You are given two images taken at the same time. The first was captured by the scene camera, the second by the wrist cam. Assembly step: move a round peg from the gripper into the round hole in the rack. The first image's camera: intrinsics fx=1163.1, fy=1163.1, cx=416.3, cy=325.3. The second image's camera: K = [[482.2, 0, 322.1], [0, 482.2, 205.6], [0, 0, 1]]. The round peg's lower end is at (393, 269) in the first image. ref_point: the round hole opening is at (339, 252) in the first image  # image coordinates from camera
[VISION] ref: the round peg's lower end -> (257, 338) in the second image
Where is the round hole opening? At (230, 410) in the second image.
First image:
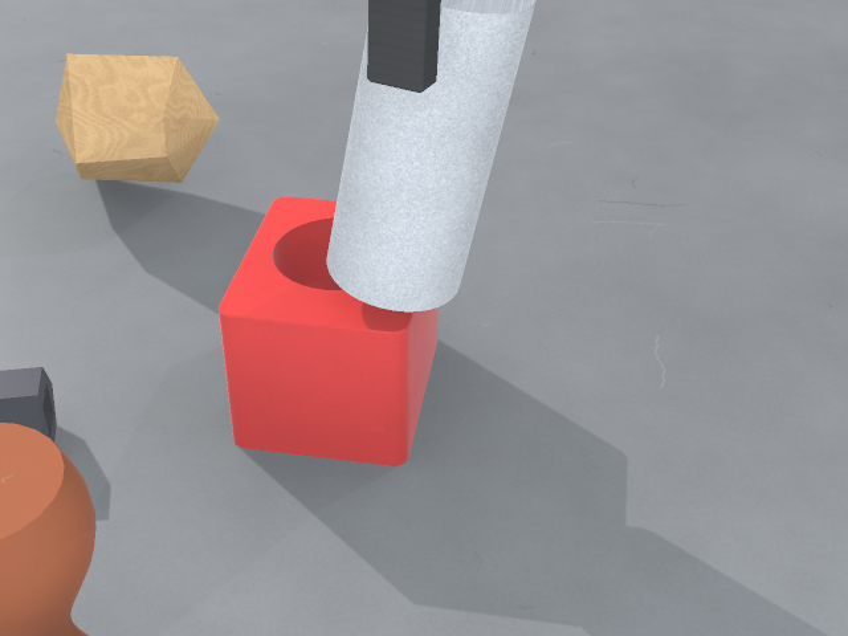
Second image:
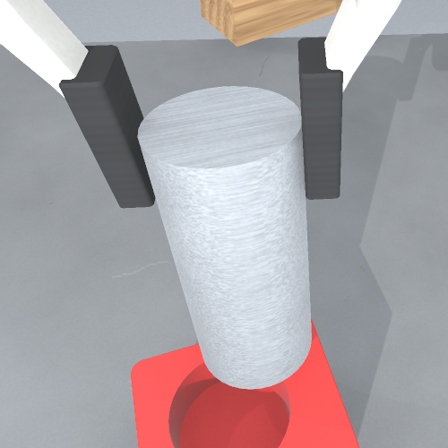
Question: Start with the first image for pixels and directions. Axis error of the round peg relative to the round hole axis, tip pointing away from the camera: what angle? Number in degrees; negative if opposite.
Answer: 2
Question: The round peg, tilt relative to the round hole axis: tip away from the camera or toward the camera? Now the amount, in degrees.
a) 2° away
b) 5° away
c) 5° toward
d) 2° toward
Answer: a
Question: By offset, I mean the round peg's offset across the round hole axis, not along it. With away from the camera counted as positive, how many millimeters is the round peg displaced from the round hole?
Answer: -15 mm
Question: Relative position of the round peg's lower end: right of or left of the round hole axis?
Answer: Right
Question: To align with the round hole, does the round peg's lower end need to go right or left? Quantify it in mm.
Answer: 13 mm left
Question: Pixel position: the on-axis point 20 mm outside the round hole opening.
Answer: (336, 179)
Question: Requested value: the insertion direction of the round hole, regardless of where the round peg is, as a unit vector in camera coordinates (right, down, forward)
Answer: [-0.01, 0.80, 0.60]
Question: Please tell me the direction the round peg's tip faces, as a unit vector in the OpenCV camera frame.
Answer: [-0.19, 0.77, 0.60]
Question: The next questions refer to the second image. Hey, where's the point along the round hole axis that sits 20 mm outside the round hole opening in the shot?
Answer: (223, 382)
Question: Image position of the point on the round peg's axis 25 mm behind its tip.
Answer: (247, 279)
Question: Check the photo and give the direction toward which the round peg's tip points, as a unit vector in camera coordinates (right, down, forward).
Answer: [0.01, 0.77, 0.64]
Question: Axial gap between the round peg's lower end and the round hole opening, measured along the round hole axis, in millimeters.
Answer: 5 mm
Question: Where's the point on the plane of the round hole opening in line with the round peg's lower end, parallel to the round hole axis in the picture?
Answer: (257, 345)
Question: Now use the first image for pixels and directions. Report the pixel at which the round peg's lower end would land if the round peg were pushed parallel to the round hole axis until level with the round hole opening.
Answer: (393, 285)
